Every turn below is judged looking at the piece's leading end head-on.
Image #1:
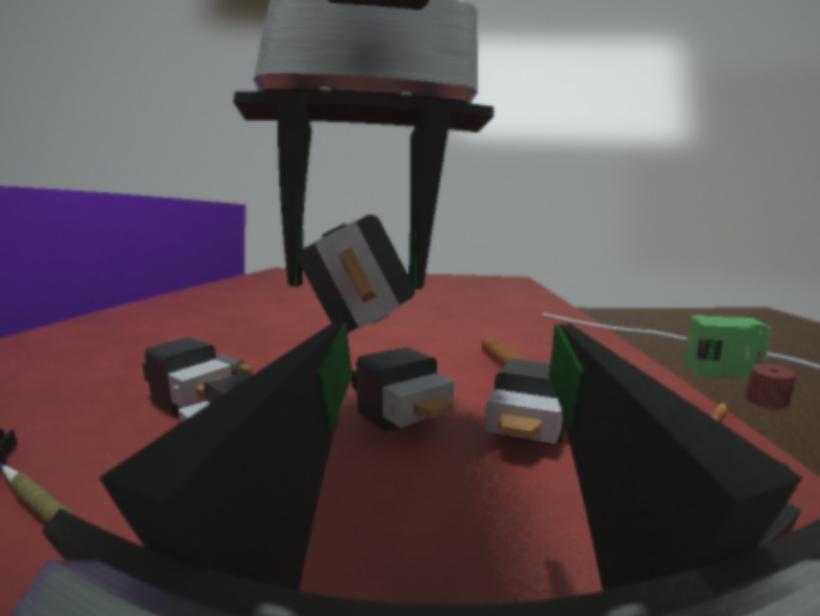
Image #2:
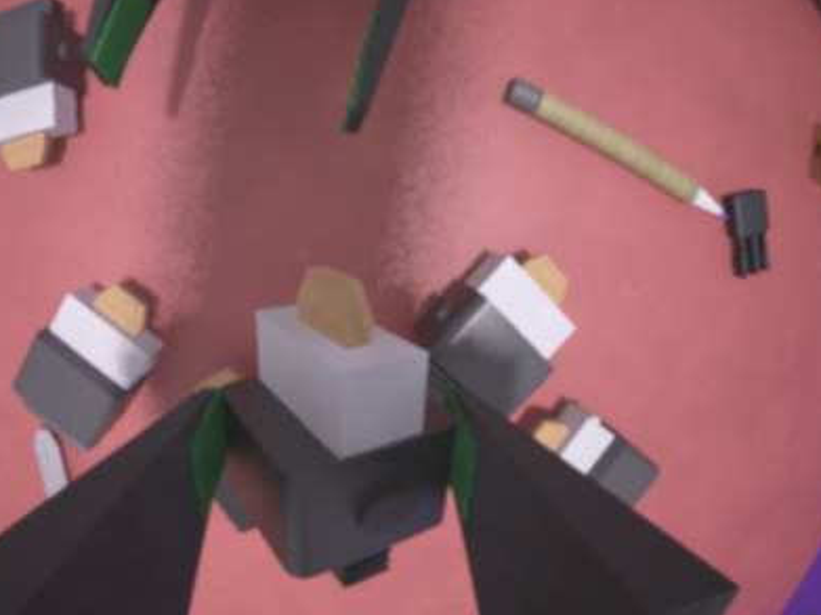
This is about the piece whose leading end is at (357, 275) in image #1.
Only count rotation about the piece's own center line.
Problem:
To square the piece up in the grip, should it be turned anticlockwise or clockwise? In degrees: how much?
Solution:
29 deg clockwise
